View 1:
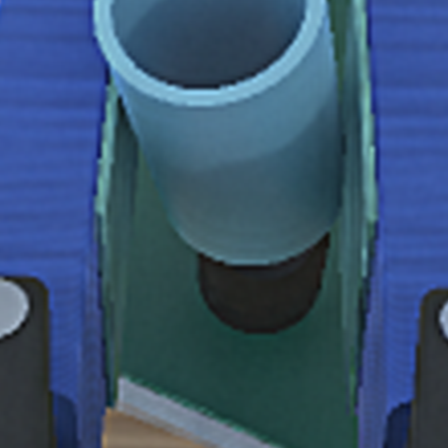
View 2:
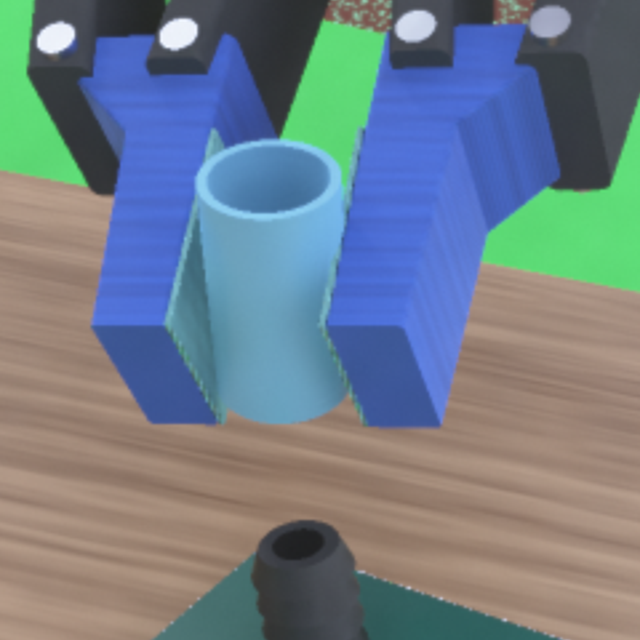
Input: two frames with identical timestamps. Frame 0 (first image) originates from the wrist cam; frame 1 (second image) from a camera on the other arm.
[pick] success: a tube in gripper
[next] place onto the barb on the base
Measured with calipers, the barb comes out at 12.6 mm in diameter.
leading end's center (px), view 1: (254, 178)
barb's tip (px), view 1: (263, 228)
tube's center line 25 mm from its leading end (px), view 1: (213, 19)
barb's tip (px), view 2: (298, 544)
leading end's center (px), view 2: (284, 383)
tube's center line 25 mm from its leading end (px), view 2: (270, 197)
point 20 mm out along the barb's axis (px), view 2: (270, 400)
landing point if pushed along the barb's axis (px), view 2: (312, 533)
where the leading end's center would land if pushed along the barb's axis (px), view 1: (250, 251)
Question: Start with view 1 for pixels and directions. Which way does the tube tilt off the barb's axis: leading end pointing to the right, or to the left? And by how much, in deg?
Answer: right, 8°
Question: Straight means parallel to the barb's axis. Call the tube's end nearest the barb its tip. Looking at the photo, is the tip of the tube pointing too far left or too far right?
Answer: It's pointing too far right.
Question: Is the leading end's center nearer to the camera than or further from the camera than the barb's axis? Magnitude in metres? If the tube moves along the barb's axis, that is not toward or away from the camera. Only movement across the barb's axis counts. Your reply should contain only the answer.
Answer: nearer, 0.0024 m
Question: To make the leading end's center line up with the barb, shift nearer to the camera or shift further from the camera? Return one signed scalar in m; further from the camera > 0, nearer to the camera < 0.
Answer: 0.0024
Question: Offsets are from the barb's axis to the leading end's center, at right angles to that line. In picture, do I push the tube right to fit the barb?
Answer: Yes
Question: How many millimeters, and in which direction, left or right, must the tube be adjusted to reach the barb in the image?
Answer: 1.0 mm, right
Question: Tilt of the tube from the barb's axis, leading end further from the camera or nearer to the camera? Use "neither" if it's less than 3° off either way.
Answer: nearer
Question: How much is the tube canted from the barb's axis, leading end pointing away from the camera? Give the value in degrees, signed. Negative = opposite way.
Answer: -6
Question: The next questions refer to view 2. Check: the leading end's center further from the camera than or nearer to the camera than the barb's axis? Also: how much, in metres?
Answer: further, 0.0017 m
